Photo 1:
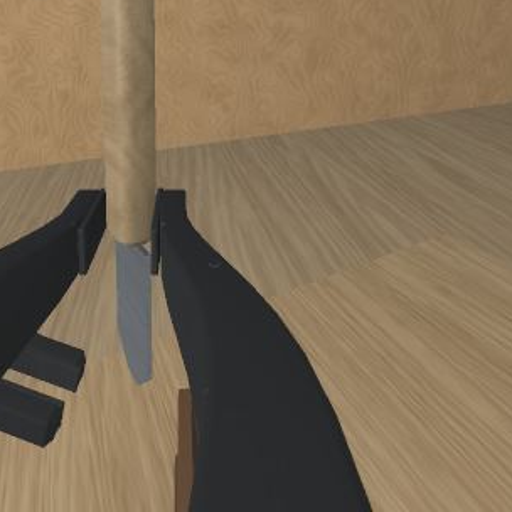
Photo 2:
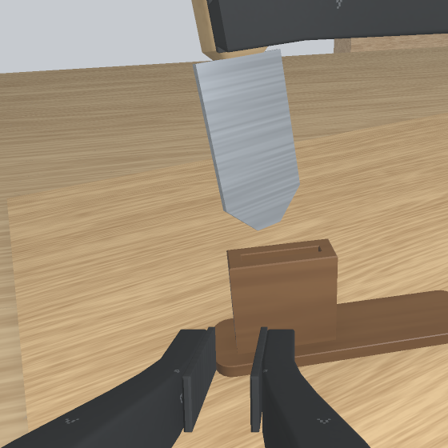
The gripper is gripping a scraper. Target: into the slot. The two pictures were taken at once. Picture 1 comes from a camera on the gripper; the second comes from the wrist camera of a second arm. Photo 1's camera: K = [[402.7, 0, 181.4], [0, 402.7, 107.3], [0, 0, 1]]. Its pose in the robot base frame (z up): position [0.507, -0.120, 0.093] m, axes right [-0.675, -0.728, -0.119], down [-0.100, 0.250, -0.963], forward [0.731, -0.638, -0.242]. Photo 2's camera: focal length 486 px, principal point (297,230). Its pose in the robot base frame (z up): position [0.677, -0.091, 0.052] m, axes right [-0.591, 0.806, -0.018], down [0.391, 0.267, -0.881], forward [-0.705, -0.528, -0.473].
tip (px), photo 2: (268,225)
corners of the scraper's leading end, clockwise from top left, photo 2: (256,230), (278,220), (280,221), (258,230)
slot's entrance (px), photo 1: (198,440)
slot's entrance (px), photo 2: (281,252)
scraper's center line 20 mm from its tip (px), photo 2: (255,150)
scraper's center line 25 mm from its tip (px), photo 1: (132,295)

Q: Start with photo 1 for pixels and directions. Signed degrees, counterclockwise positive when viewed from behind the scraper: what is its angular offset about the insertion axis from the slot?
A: +28
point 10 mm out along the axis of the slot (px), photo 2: (280,224)

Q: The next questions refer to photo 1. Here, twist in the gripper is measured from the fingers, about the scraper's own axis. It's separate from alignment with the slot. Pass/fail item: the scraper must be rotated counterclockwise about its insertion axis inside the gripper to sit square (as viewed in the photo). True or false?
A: False

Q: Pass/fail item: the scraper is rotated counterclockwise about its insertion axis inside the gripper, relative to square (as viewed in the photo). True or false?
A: True
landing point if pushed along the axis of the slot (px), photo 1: (143,426)

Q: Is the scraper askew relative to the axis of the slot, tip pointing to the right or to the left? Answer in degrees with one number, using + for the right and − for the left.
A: -8

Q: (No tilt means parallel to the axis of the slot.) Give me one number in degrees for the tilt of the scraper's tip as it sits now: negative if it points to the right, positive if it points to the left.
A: +8°
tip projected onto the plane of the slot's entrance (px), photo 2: (271,284)
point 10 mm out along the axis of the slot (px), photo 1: (194,412)
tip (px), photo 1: (133,376)

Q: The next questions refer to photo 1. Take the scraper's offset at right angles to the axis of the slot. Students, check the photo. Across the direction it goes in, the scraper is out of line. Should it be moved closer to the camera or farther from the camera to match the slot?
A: Closer

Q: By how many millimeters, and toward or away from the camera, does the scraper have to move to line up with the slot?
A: 8.4 mm toward the camera.

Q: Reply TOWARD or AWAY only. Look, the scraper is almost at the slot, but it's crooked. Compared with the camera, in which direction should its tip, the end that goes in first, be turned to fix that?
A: AWAY
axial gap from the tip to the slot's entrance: 18.4 mm

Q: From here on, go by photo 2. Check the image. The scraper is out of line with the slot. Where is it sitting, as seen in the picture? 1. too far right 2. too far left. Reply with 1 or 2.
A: 2

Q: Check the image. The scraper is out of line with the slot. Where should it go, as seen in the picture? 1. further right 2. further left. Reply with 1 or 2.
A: 1
